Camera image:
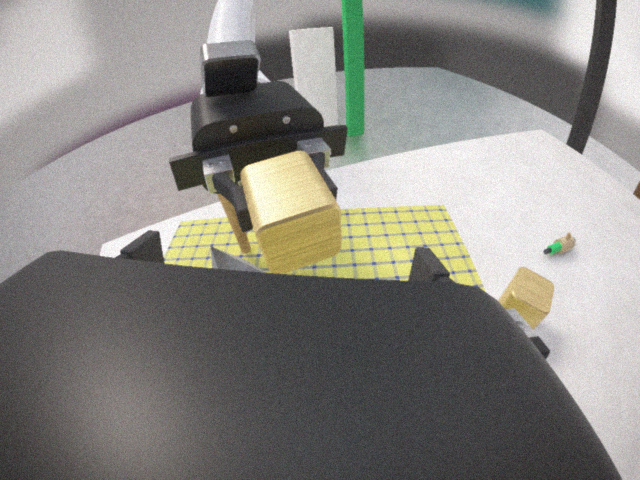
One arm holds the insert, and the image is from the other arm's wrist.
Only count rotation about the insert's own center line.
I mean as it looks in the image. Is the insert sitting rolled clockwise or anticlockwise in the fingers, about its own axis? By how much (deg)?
8° anticlockwise

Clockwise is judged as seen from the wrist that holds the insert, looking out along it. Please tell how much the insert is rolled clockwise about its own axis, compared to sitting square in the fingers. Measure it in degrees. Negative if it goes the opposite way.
8

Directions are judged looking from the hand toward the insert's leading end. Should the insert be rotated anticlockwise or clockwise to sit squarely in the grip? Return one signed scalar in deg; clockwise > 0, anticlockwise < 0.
-8

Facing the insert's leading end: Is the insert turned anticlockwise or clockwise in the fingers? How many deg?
8° anticlockwise
